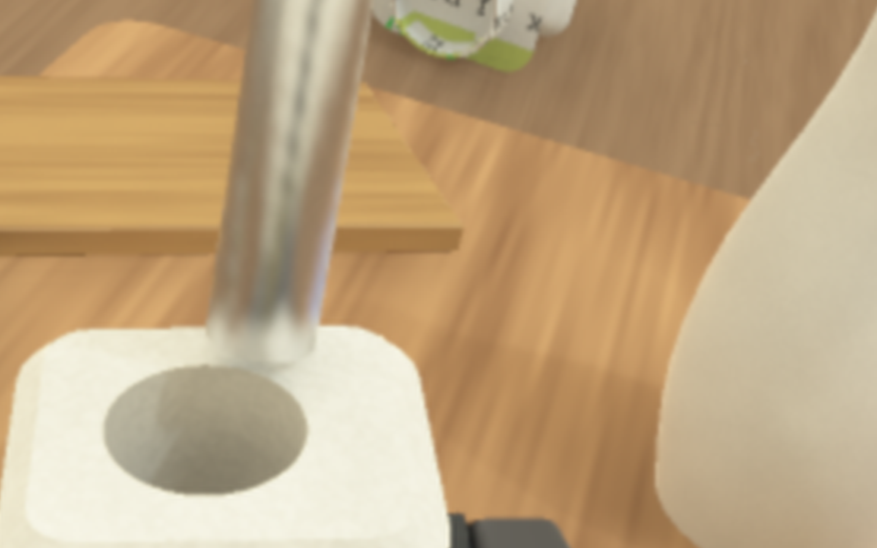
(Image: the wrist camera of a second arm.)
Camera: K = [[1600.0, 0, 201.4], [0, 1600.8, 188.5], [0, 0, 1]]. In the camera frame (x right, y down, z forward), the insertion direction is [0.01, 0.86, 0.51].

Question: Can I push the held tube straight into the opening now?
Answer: Not yet. Tilt the held tube's back end 7.6° left and 10.3° closer to the camera, pivoting on its tip. Shift the held tube 4.1 mm left and 9.0 mm closer to the camera. Then guide it straight in.
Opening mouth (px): (205, 427)
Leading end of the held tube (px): (260, 336)
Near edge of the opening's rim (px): (203, 496)
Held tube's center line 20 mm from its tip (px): (298, 90)
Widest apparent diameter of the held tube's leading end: 111 px
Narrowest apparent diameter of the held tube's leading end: 48 px
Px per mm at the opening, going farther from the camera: 8.8
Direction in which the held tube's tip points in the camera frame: [-0.13, 0.93, 0.35]
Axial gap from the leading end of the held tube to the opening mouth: 1.6 mm
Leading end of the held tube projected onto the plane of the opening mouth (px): (260, 353)
